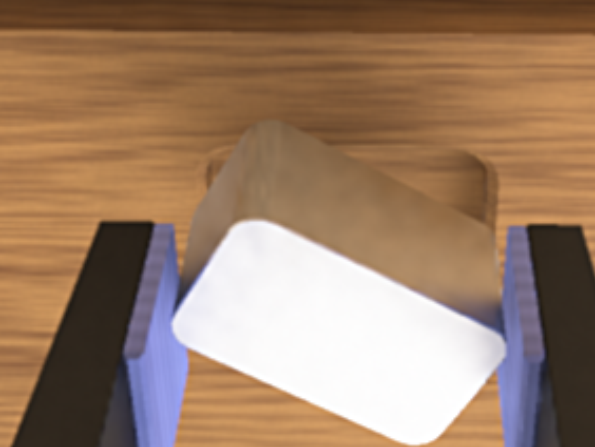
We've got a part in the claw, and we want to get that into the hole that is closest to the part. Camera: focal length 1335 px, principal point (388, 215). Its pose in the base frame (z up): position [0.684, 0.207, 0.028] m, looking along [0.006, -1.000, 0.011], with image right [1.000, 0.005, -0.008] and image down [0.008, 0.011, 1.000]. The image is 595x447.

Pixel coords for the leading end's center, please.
(345, 232)
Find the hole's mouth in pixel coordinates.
(347, 224)
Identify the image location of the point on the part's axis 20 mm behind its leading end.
(340, 334)
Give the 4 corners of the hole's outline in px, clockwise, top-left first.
(202, 152), (490, 155), (482, 292), (213, 289)
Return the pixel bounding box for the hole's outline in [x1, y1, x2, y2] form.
[202, 152, 490, 292]
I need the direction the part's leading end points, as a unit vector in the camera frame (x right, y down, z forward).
[0.00, -0.57, 0.82]
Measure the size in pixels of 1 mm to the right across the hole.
7.4
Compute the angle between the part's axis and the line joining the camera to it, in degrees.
36°
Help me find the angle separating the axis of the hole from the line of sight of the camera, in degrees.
35°
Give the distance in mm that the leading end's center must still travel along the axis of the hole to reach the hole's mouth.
10.5 mm
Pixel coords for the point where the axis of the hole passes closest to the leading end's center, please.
(345, 272)
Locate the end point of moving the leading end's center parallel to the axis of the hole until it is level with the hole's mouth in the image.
(347, 185)
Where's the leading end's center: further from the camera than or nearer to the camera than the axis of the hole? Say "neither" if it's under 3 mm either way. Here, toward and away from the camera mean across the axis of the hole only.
nearer
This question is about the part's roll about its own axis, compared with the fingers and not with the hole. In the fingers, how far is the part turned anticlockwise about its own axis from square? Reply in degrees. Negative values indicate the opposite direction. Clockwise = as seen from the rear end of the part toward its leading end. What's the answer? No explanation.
-31
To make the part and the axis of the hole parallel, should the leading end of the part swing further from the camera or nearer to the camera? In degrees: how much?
0°
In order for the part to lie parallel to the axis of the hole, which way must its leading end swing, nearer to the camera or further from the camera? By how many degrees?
0°
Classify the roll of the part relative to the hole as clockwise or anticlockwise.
clockwise
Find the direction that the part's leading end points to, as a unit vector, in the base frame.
[0.00, -0.83, -0.56]
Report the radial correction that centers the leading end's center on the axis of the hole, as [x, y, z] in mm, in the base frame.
[-0.1, -3.6, 5.2]
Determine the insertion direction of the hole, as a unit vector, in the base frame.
[0.00, -0.83, -0.56]
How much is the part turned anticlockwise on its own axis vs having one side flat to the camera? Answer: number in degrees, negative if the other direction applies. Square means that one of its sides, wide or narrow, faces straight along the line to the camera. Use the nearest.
-28
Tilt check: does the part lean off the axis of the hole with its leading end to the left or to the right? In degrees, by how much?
0°
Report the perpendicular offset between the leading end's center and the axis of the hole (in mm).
6.3 mm
